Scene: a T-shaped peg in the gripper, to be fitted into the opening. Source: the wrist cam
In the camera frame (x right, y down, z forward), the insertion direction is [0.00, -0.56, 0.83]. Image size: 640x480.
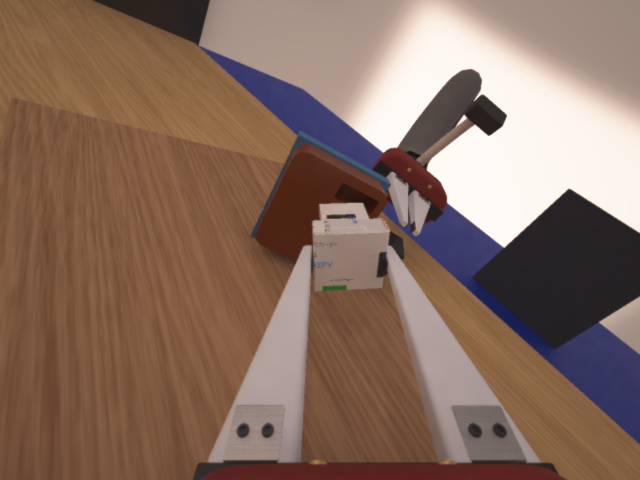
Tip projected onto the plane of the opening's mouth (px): (338, 205)
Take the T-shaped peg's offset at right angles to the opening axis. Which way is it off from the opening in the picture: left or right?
Left
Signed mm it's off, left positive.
8.9 mm
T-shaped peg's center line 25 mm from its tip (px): (344, 240)
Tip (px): (340, 222)
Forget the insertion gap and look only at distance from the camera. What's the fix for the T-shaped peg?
Move it away from the camera.
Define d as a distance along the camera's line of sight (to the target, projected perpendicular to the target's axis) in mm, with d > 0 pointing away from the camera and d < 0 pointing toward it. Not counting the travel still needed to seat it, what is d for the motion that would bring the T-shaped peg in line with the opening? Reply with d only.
5.5
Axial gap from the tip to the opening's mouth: 28.4 mm
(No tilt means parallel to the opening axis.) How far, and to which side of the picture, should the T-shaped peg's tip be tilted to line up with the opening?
4.1° to the right
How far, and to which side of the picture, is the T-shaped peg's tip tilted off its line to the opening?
4.1° to the left
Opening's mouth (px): (350, 209)
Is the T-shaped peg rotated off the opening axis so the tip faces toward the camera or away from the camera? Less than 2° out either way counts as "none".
none
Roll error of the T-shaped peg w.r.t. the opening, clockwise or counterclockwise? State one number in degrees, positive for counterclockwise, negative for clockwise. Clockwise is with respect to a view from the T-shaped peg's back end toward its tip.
28.5
